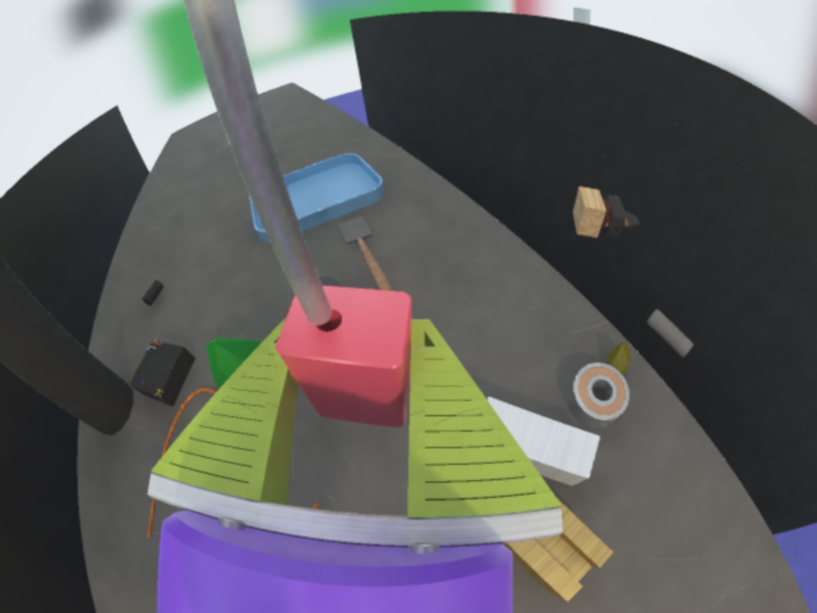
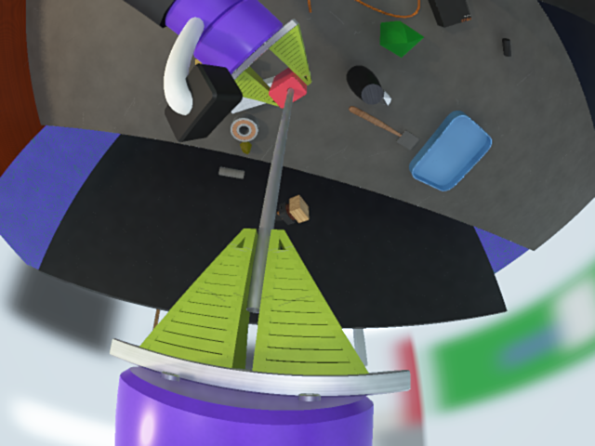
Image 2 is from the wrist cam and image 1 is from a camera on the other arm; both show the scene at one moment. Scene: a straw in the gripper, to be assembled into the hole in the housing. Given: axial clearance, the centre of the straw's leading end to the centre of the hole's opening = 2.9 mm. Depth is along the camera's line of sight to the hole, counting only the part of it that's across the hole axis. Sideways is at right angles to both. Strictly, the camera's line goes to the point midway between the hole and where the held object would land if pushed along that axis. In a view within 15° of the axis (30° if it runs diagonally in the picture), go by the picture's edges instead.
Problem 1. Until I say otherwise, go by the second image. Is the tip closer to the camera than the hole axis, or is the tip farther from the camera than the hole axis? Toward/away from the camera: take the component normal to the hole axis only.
Closer

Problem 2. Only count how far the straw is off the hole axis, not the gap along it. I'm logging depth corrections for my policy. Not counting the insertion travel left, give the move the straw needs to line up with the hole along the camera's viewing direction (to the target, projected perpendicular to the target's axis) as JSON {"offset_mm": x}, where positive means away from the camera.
{"offset_mm": 1.4}

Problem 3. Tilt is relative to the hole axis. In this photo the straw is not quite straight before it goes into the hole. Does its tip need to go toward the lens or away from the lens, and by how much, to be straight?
Toward the lens, 4°
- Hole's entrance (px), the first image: (328, 320)
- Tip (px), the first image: (319, 314)
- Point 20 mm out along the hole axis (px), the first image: (307, 250)
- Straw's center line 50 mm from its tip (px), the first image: (225, 63)
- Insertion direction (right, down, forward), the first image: [0.00, 0.62, 0.78]
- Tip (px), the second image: (291, 90)
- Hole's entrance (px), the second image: (290, 90)
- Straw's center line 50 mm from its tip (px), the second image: (285, 117)
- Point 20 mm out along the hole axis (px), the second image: (288, 101)
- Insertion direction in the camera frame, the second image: [0.05, -0.82, 0.57]
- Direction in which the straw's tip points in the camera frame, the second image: [0.05, -0.78, 0.62]
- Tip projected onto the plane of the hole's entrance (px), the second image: (291, 89)
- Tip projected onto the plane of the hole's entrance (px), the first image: (322, 322)

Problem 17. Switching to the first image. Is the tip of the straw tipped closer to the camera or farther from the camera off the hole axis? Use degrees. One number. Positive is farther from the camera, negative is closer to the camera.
+1
